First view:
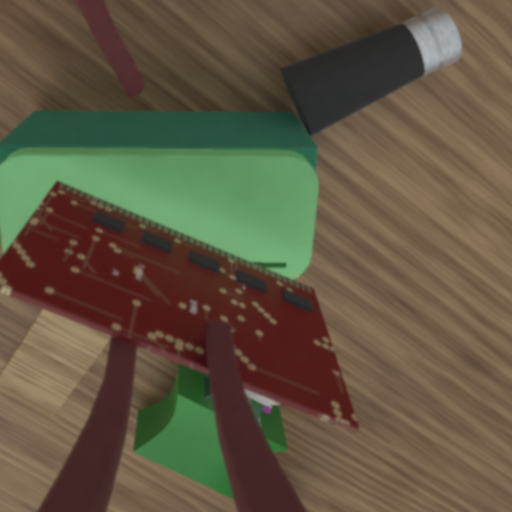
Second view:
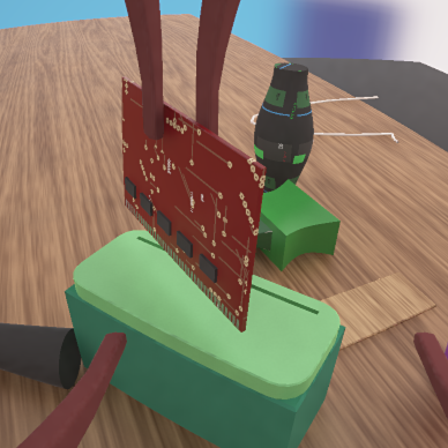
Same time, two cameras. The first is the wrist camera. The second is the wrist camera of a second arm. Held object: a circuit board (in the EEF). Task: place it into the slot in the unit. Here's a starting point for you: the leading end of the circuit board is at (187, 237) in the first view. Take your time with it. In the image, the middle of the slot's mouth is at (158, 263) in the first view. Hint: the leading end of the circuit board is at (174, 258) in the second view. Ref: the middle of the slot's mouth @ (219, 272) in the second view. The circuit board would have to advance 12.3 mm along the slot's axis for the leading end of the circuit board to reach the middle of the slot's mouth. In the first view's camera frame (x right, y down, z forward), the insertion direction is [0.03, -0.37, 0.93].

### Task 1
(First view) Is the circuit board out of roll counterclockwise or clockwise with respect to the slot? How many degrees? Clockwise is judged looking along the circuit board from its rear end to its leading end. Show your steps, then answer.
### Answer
Across its leading end, its midline runs from (62, 184) to (307, 287)
Matched to the slot, that would run from (55, 233) to (323, 241)
So it's rolled about 23° clockwise
Answer: clockwise, 23°

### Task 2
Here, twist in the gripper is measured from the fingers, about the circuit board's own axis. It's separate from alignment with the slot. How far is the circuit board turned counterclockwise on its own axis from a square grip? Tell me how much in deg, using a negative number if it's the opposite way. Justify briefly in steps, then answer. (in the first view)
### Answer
Across its leading end, its midline runs from (62, 184) to (307, 287)
Square in the fingers, that would run from (55, 233) to (323, 241)
So it's rolled about 23° clockwise
Answer: -23

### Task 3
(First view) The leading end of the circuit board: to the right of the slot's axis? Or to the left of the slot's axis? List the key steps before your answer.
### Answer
Leading end at (187, 237), slot at (158, 263)
Gap along the axis ≈ 12.3 mm
Pushed straight in, it lands at (187, 220)
Its miss has a component of 26.6 px right
Scale that way ≈ 3.14 px/mm
Offset = 26.6 / 3.14 = 8.5 mm
Answer: right

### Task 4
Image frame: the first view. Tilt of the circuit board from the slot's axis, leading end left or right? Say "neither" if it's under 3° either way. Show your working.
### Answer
Leading end at (187, 237)
50 mm back along its center line: (178, 344)
If it were straight, that would be at (186, 344)
The difference has a component of 7.8 px left
At about 4.79 px/mm, that's 7.8 / 4.79 = 1.6 mm
Its rear end leans asin(1.6 / 50) = 2° that way, so its leading end points right
Answer: neither

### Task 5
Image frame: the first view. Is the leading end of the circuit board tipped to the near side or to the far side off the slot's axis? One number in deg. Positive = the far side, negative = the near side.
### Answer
0

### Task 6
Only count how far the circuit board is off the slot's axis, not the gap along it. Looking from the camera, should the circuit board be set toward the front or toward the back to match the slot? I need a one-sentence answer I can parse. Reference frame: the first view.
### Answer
It should be set toward the back.

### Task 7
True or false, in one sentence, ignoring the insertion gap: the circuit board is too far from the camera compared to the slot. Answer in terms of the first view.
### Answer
False, it is not too far from the camera.
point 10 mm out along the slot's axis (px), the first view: (156, 279)
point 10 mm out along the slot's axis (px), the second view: (220, 251)
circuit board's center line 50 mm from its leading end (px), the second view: (176, 125)
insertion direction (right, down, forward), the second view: [-0.09, 0.83, 0.55]
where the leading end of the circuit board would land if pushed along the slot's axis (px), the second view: (175, 285)

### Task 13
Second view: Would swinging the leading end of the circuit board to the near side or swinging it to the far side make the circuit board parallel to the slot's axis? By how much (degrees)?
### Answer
near side, 1°

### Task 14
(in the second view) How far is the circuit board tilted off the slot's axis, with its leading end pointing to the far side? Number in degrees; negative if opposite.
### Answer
1
